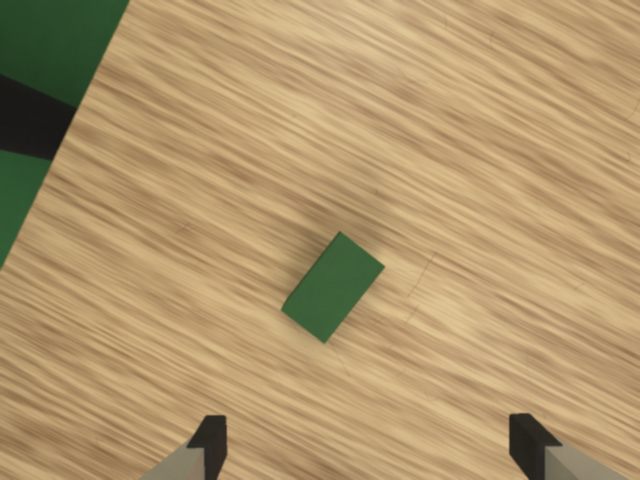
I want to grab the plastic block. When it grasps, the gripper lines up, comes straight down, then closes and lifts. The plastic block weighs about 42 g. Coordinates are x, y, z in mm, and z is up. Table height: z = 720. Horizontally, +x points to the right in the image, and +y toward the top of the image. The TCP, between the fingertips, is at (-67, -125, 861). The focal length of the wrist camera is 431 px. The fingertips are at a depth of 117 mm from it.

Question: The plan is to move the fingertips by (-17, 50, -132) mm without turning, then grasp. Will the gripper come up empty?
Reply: Yes

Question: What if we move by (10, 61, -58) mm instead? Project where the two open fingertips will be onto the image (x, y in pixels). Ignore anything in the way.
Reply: (284, 214) and (475, 212)

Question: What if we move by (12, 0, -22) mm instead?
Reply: (278, 401) and (515, 399)

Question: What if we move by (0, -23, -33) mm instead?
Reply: (250, 450) and (466, 449)
